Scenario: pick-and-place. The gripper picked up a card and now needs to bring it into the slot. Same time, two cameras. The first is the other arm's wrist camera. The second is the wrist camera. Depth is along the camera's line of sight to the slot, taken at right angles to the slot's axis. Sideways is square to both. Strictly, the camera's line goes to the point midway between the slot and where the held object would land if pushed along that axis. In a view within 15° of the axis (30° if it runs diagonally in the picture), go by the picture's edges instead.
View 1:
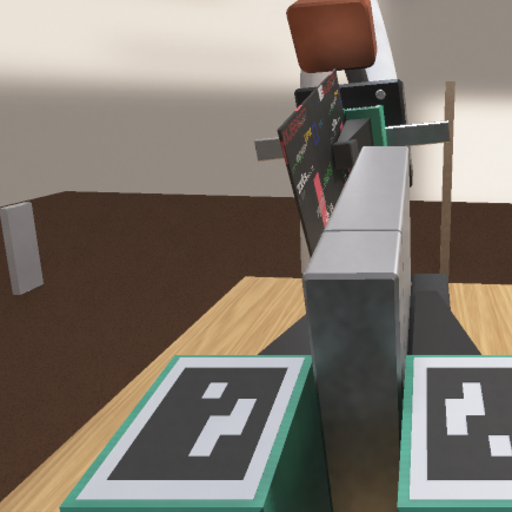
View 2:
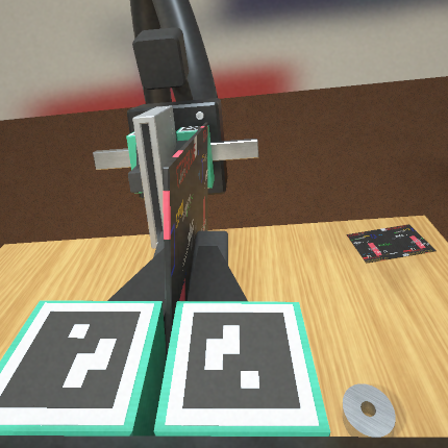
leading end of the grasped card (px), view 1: (301, 219)
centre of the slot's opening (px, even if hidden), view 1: (389, 274)
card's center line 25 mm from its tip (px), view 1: (319, 180)
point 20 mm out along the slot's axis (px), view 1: (394, 232)
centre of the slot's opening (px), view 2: (152, 185)
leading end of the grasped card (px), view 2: (206, 192)
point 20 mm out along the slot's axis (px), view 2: (141, 201)
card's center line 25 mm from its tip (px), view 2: (201, 213)
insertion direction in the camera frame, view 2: [0.02, -0.21, 0.98]
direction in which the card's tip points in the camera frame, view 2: [0.00, -0.13, 0.99]
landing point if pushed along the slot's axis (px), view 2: (210, 175)
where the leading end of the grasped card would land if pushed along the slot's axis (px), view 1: (273, 265)

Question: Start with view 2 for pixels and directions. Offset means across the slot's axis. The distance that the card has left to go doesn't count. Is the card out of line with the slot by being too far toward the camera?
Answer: Yes

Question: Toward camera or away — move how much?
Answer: 16 mm away from the camera.

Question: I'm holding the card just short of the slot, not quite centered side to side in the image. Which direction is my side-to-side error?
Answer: Rightward.

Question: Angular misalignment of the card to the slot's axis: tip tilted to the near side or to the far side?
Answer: far side

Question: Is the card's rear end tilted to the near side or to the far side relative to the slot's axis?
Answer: near side

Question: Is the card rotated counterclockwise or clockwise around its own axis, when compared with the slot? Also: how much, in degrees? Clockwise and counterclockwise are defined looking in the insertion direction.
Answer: 5 degrees clockwise
